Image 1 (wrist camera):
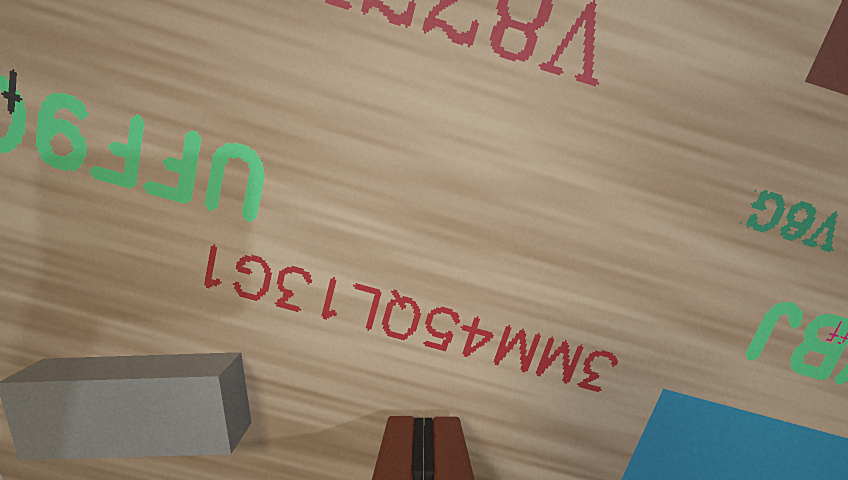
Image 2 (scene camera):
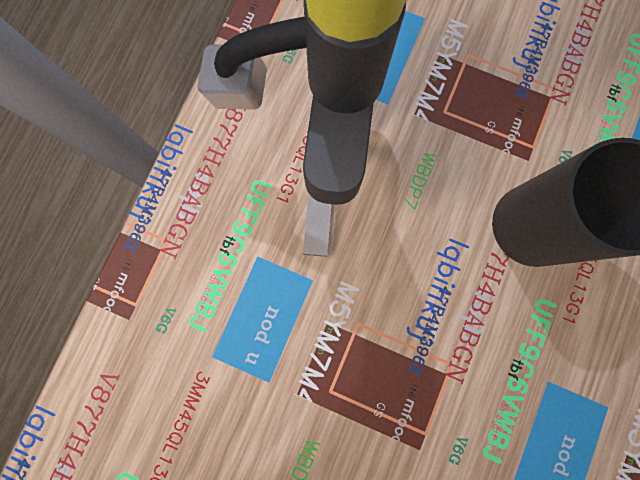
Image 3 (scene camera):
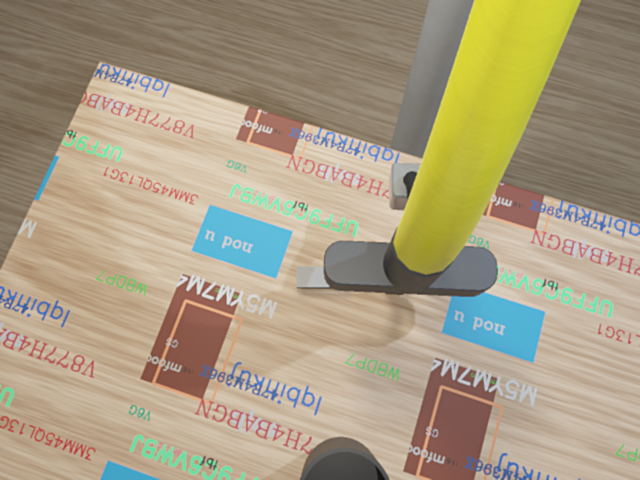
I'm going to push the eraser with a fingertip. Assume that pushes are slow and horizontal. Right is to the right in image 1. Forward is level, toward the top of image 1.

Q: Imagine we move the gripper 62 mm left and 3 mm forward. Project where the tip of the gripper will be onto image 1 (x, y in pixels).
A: (175, 422)

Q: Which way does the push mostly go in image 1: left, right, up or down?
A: left

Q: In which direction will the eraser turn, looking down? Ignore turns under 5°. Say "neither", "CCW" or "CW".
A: CW

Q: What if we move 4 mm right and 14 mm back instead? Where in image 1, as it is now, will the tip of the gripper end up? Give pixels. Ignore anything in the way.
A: (437, 479)

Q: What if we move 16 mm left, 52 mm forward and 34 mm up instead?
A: (306, 272)
